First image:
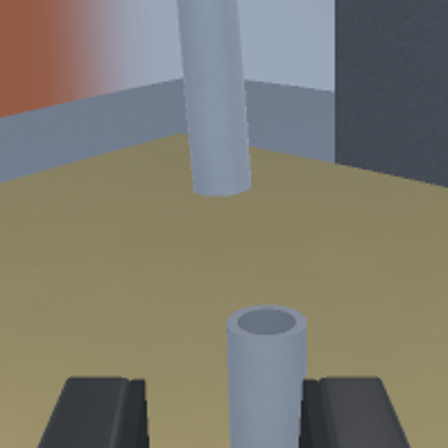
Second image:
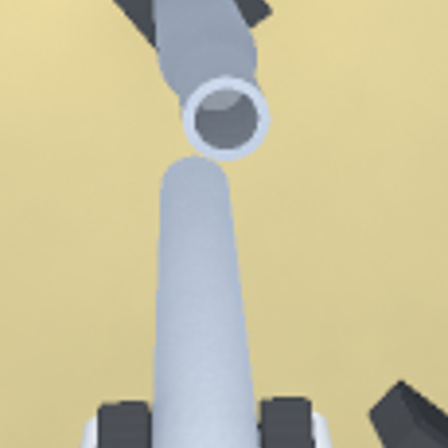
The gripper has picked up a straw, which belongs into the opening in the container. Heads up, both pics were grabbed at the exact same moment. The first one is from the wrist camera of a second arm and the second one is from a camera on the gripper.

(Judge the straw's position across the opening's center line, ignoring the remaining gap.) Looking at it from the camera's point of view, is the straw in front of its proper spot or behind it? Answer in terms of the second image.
behind

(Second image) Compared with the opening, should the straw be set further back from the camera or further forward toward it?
Further forward

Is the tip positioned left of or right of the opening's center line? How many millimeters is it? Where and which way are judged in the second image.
7.7 mm left

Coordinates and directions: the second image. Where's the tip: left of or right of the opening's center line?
Left

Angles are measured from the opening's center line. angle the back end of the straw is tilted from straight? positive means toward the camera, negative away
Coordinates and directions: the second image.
-2°

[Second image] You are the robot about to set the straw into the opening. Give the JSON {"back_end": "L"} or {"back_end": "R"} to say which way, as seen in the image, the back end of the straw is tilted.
{"back_end": "L"}
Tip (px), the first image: (222, 187)
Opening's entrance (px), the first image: (266, 321)
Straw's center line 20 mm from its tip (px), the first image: (214, 81)
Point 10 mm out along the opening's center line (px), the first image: (266, 274)
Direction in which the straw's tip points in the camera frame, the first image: [0.08, 0.91, 0.41]
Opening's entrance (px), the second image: (226, 119)
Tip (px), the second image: (194, 188)
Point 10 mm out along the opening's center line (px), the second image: (230, 133)
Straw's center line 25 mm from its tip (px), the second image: (197, 248)
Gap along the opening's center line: 26.7 mm
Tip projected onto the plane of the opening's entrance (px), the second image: (188, 143)
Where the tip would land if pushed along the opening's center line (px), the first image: (226, 316)

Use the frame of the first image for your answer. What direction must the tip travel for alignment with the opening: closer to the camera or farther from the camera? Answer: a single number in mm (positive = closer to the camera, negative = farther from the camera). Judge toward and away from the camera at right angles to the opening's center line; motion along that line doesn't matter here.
+2.5
